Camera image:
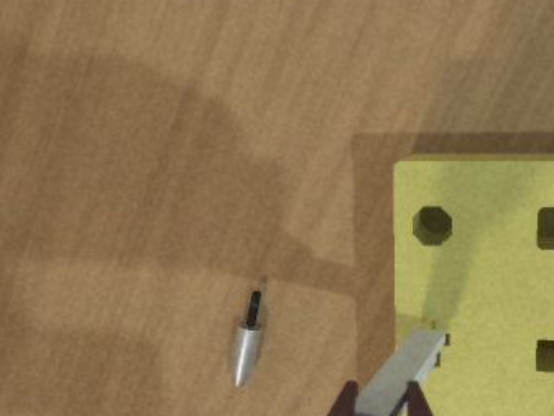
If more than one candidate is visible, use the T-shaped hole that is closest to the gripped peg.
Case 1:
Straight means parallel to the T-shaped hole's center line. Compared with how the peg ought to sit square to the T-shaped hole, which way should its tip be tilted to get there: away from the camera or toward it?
Away from the camera
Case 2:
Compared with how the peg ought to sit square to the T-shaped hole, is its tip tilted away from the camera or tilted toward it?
Toward it
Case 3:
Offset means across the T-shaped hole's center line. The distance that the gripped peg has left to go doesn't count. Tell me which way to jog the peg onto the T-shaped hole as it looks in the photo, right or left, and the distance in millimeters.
Right, 1.0 millimeters
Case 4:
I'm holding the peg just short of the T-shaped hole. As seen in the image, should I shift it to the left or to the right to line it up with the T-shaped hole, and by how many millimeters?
To the right, 1.0 mm
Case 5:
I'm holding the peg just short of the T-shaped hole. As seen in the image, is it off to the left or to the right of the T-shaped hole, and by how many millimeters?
To the left, 1.0 mm
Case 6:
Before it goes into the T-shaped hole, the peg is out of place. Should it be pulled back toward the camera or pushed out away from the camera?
Pushed out
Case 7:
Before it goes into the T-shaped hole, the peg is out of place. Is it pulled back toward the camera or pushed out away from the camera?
Pulled back
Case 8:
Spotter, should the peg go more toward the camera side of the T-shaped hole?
No
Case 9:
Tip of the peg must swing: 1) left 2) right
1
